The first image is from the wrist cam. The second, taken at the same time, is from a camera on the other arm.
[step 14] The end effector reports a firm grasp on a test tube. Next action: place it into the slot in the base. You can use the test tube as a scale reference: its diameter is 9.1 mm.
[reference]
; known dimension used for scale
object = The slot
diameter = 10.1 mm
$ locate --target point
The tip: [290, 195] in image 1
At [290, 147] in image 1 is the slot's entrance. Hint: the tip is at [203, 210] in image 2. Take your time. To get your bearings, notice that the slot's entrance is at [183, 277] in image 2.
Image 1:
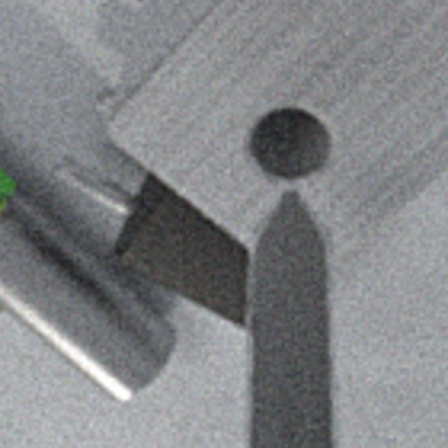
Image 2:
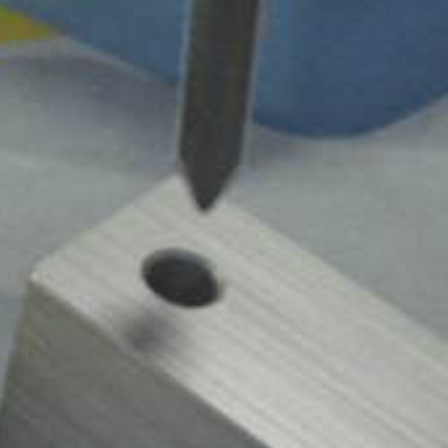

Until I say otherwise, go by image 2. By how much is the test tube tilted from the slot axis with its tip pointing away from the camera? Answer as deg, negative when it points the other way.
+2
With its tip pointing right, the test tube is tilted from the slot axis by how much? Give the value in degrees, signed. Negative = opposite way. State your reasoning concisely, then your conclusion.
Tip at [203, 210]
30 mm back along its center line: [224, 15]
If it were straight, that would be at [260, 17]
The difference has a component of 34.7 px left
At about 8.42 px/mm, that's 34.7 / 8.42 = 4.1 mm
Its tail end leans asin(4.1 / 30) = 8° that way, so its tip points right
=> +8
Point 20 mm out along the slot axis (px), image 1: [291, 236]
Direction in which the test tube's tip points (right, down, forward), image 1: [0.00, -0.74, 0.68]
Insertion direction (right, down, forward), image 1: [0.00, -0.63, 0.78]
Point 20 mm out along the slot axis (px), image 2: [218, 159]
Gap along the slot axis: 11.6 mm
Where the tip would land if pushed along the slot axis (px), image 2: [184, 277]
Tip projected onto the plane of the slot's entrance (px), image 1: [290, 147]
